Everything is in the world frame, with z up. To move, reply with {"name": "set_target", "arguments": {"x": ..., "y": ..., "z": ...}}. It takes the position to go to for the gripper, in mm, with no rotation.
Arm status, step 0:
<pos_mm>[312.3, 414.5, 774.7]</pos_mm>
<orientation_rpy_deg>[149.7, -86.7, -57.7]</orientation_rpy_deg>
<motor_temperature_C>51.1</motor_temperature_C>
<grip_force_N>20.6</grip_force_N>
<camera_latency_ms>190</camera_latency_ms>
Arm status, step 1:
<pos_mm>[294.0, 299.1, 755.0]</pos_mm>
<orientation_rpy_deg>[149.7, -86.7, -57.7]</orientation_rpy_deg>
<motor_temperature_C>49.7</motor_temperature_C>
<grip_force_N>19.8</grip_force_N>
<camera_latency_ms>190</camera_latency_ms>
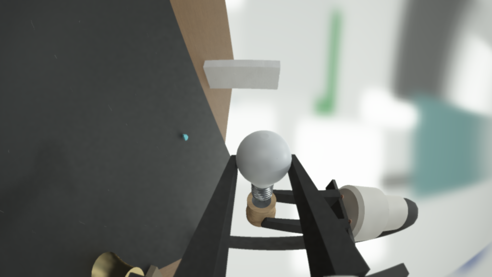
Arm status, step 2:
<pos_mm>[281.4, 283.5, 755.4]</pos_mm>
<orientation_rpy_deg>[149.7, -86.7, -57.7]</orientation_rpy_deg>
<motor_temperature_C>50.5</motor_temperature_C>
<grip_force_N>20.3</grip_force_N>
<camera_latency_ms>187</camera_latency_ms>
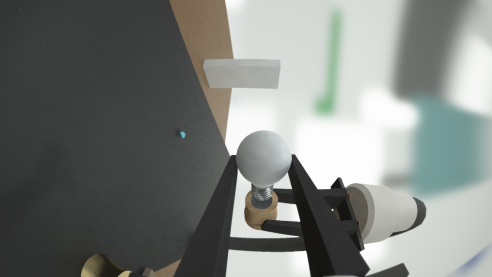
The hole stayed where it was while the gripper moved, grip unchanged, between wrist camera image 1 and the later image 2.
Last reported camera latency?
187 ms
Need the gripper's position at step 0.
[312.3, 414.5, 774.7]
